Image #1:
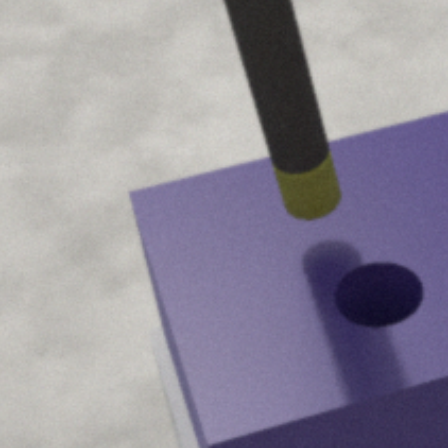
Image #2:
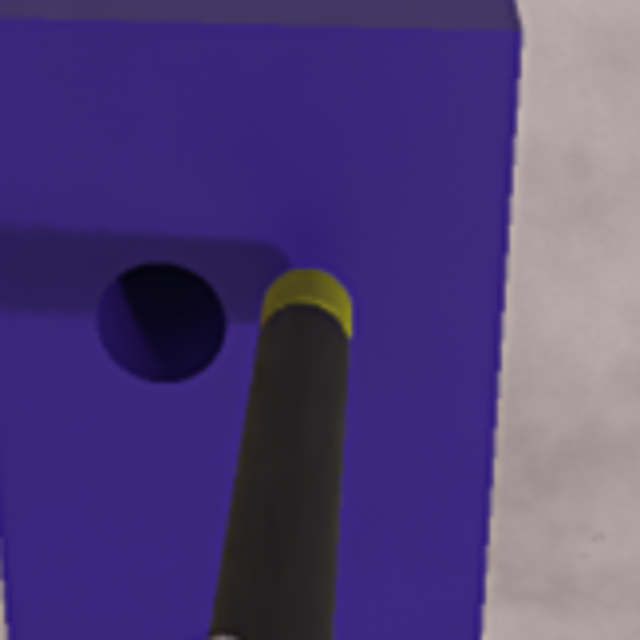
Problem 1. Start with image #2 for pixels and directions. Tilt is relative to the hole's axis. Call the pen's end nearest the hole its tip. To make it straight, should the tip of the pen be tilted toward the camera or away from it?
The tip should be tilted 5° toward the camera.

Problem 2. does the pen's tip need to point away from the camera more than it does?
no

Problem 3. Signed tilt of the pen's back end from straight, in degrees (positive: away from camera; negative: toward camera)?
-5°

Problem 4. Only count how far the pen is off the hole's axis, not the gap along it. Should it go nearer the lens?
No

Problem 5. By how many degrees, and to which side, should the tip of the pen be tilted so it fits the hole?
2° to the left

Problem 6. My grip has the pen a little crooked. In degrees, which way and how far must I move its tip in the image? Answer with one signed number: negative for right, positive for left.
2°

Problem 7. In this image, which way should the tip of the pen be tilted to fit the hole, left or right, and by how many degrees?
Left, 2 degrees

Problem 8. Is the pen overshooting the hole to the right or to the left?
right
